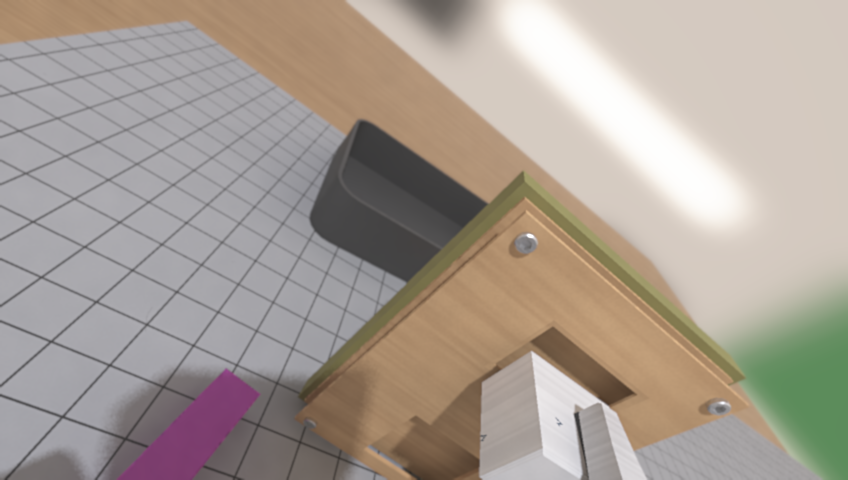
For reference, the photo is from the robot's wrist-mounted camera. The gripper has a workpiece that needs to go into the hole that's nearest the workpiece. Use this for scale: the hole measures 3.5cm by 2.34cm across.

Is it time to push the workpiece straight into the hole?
Not yet. Swing the workpiece's tail end 2° toward the camera, pivoting on its leading end. Shift the workpiece 6.0 mm right. Then push it straight in.
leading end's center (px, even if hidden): [544, 392]
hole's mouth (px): [564, 381]
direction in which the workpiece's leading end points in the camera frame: [0.16, -0.51, 0.84]
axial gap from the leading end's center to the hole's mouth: 2.9 mm
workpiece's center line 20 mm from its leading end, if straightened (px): [551, 458]
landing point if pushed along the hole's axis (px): [543, 384]
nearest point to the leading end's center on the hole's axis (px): [565, 389]
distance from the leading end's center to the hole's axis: 6.1 mm
